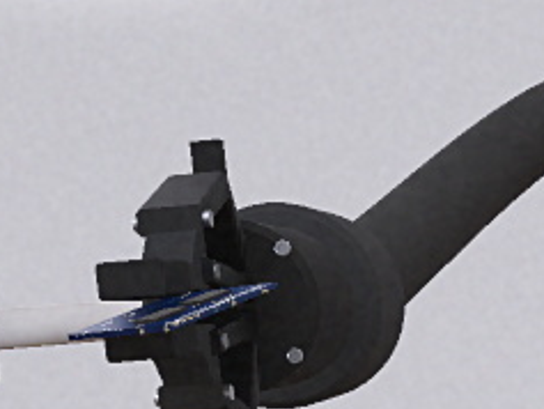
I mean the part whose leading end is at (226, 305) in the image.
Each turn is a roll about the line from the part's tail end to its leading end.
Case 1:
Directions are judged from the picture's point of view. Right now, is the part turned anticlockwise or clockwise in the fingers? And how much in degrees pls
15° anticlockwise
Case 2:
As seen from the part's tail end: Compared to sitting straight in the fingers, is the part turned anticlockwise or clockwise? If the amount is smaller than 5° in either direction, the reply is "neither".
Clockwise
